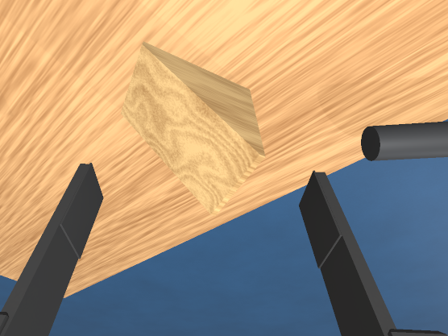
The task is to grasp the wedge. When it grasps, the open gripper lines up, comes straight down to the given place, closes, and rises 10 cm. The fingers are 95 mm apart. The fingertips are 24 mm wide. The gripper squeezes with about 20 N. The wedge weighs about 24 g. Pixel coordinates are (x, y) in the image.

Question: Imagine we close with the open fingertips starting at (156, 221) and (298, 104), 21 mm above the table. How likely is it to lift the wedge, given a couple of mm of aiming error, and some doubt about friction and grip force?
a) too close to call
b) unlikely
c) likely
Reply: a
